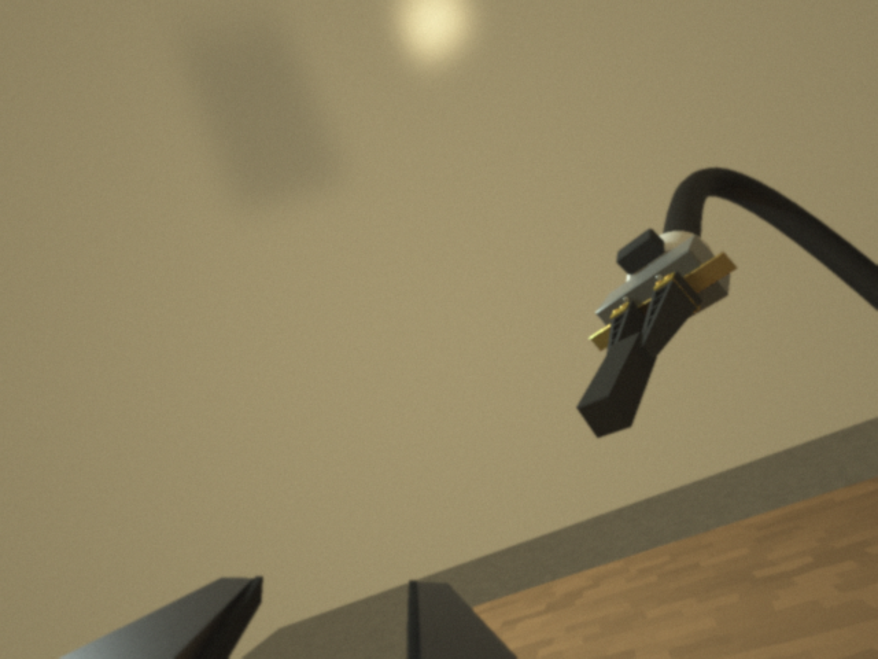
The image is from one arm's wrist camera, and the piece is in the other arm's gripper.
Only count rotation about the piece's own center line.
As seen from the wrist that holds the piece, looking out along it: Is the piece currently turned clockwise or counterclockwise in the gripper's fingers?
Counterclockwise
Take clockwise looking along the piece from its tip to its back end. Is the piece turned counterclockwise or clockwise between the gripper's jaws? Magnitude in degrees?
Clockwise, 6 degrees
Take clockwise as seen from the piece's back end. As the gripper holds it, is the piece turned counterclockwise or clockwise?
Counterclockwise
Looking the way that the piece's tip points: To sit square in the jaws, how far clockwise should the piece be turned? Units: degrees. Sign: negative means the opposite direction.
6
